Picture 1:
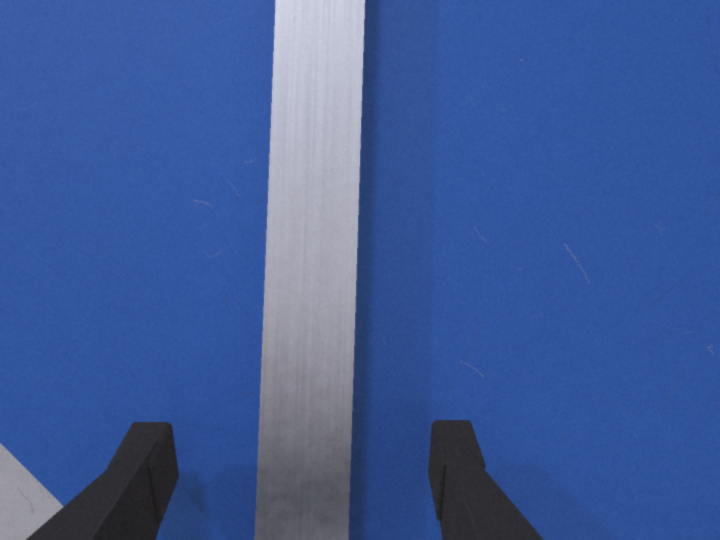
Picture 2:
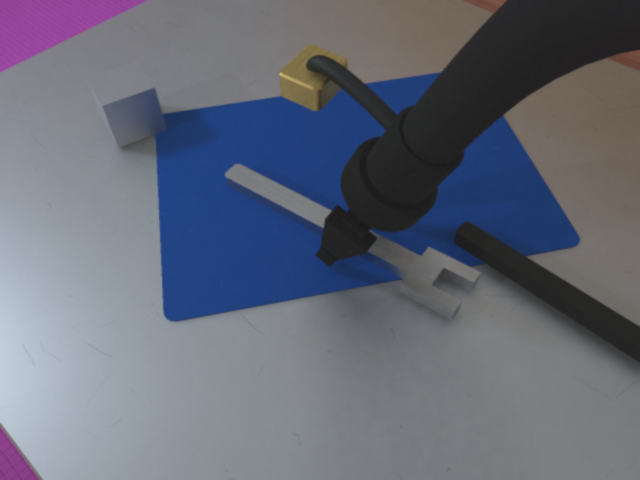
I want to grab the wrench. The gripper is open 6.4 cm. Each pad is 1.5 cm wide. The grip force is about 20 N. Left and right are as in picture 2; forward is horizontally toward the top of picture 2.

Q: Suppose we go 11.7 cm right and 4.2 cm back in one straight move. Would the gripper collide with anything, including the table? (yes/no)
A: yes
